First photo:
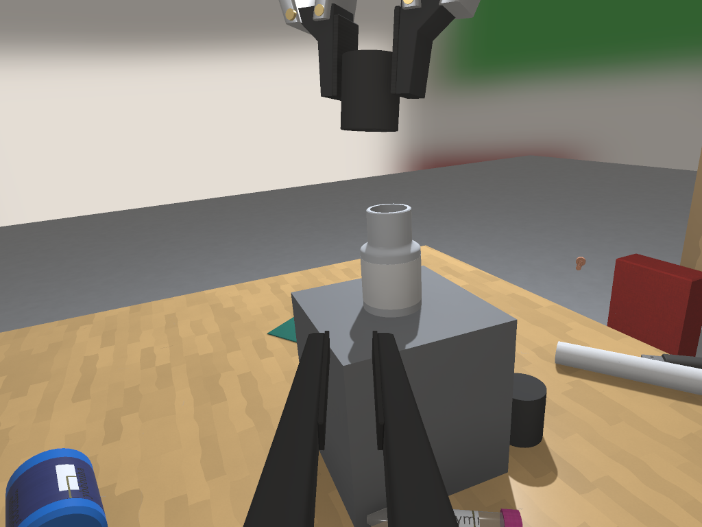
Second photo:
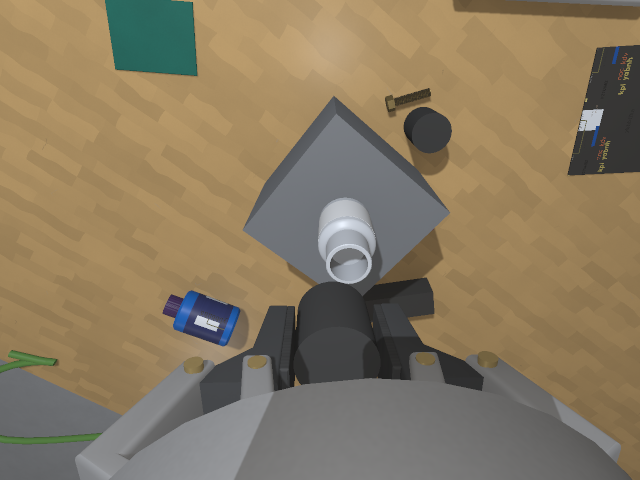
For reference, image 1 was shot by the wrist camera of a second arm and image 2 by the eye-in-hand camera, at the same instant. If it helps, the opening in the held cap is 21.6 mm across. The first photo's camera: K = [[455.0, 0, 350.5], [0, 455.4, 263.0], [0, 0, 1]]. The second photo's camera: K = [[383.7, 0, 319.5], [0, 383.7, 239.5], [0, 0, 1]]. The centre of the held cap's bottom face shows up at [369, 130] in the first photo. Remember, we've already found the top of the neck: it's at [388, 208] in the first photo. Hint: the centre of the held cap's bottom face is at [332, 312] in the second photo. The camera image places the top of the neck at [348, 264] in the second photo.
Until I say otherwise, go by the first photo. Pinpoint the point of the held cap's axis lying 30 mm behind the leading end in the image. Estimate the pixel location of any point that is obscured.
[371, 57]

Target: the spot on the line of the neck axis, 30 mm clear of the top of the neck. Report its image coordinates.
[386, 141]

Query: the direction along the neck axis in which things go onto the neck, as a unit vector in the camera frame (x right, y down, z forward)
[0.07, 0.94, 0.33]

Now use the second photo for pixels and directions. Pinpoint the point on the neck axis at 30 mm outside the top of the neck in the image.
[352, 304]

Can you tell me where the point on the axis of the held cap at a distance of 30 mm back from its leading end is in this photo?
[336, 364]

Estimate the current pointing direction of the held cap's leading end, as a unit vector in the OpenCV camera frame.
[-0.02, -0.32, 0.95]

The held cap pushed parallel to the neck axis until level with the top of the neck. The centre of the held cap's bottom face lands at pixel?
[331, 265]

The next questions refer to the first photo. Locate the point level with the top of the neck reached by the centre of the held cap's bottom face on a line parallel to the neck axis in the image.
[373, 207]

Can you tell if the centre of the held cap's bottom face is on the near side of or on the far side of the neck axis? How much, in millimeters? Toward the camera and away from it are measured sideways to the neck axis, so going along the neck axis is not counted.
Far side, 3 mm

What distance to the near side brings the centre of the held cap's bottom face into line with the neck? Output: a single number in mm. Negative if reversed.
3

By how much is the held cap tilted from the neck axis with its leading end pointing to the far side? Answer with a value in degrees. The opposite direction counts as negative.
-6

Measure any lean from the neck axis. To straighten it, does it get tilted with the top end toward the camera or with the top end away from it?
Top toward

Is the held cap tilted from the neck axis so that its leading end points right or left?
Left

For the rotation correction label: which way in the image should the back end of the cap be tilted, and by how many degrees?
Left, 5°

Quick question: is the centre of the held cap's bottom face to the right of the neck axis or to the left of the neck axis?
Left

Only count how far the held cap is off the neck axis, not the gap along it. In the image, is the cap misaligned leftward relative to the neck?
Yes
